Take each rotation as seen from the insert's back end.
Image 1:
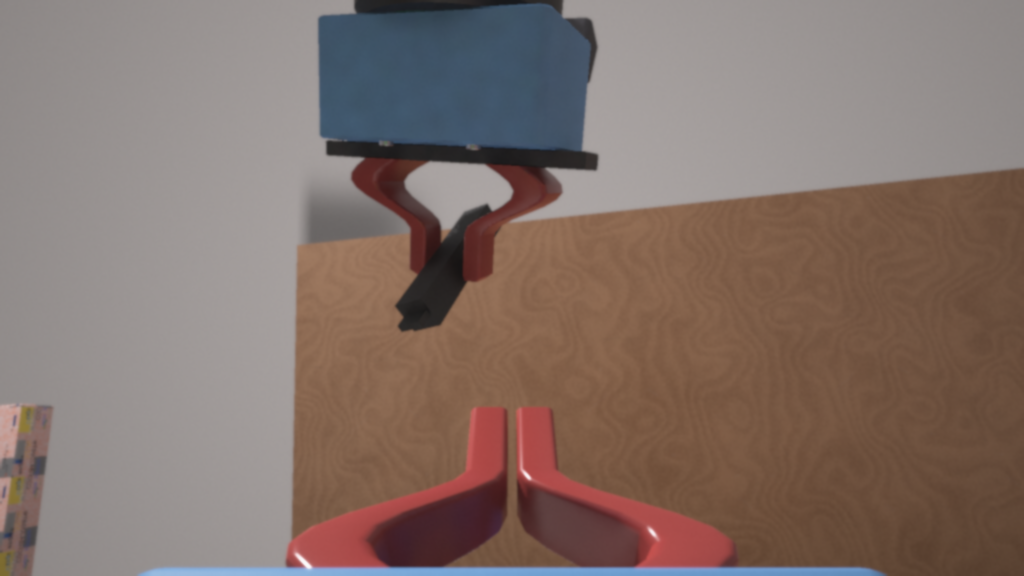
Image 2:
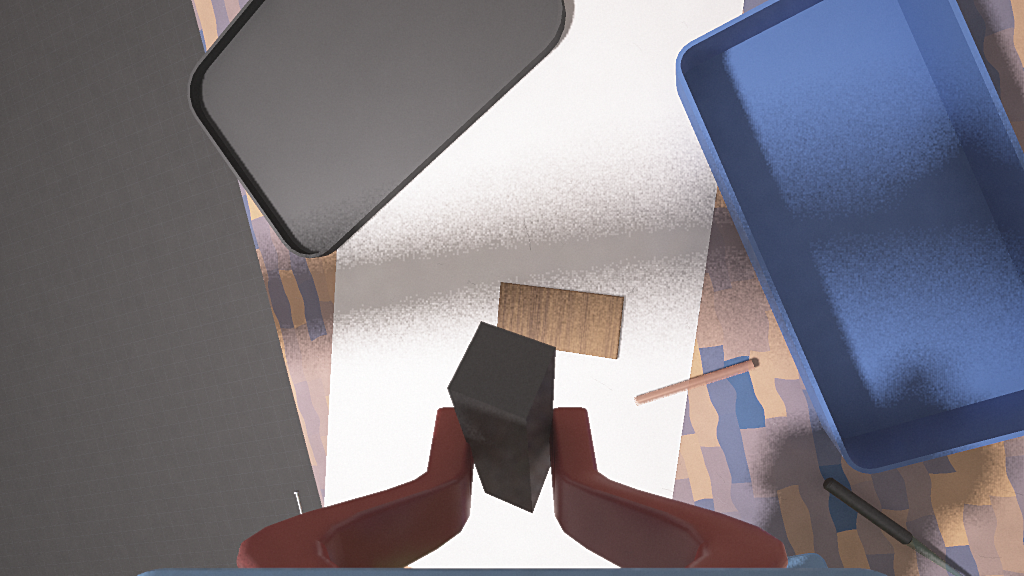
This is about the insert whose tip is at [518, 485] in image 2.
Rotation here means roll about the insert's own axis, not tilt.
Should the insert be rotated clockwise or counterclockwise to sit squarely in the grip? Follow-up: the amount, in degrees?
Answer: counterclockwise, 23°
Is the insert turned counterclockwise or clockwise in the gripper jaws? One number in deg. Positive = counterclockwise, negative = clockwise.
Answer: -23
